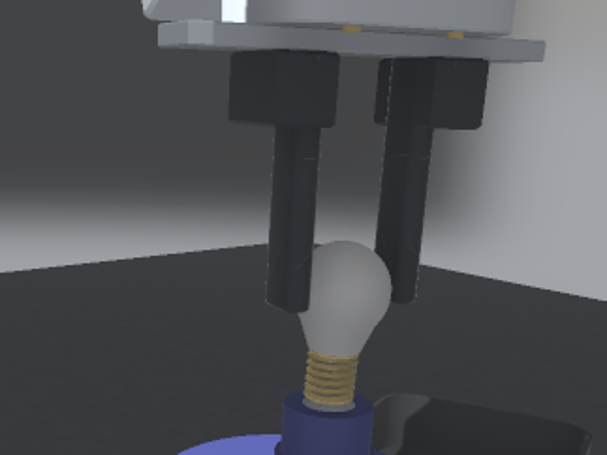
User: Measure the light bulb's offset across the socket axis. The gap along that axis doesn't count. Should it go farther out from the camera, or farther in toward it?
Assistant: Farther out from the camera, 7 mm.
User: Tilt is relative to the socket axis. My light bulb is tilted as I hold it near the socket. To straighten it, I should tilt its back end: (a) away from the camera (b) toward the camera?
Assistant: a
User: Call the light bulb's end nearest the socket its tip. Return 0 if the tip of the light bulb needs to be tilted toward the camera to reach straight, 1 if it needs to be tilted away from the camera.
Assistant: 0
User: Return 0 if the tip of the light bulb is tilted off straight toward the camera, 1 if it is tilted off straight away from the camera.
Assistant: 1
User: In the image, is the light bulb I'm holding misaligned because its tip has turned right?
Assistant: No
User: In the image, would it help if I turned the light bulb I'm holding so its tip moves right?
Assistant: Yes
